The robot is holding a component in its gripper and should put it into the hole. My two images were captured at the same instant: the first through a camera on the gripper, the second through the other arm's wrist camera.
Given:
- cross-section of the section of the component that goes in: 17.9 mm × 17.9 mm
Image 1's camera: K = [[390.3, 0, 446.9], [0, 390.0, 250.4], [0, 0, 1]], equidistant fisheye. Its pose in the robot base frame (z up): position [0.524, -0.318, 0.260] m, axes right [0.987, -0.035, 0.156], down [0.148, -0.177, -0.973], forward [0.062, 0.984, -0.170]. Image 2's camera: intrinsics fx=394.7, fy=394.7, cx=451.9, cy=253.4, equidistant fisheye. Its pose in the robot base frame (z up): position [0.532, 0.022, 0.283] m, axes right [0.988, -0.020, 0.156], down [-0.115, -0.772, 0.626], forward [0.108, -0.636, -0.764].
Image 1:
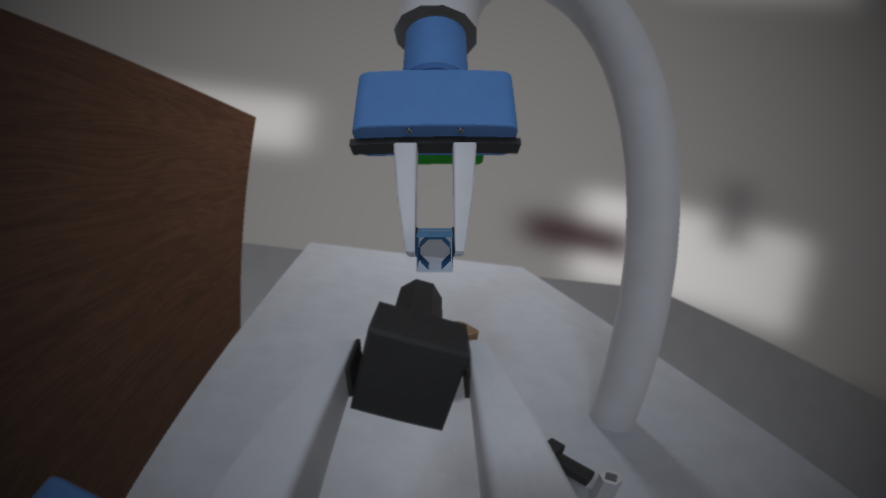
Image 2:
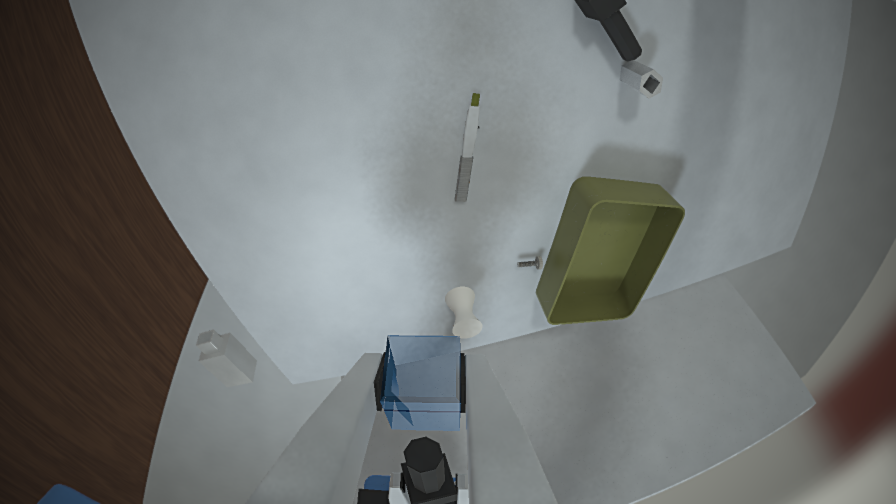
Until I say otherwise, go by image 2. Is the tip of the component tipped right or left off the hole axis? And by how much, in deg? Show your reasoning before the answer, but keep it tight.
Tip at [423, 454]
50 mm back along its center line: [428, 480]
If it were straight, that would be at [429, 475]
The difference has a component of 1.2 px left
At about 1.7 px/mm, that's 1.2 / 1.7 = 0.7 mm
Its back end leans asin(0.7 / 50) = 1° that way, so its tip points right
Answer: Right, 1°

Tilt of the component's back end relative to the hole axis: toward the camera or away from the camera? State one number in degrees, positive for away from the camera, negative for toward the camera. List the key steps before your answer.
Tip at [423, 454]
50 mm back along its center line: [428, 480]
If it were straight, that would be at [429, 475]
The difference has a component of 4.2 px toward the camera
At about 1.59 px/mm, that's 4.2 / 1.59 = 2.6 mm
Its back end leans asin(2.6 / 50) = 3° that way, so its tip points away from the camera
Answer: -3
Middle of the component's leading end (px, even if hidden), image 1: [419, 300]
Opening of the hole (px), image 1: [434, 254]
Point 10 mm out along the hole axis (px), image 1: [434, 259]
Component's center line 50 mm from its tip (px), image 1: [411, 356]
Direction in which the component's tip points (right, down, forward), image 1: [-0.02, -0.22, 0.97]
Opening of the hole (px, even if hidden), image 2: [426, 400]
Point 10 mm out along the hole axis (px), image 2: [428, 411]
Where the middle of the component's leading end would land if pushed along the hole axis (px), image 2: [409, 399]
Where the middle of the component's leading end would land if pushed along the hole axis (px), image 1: [424, 254]

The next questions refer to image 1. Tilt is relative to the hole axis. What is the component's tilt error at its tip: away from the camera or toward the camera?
The tip is off by 3° away from the camera.
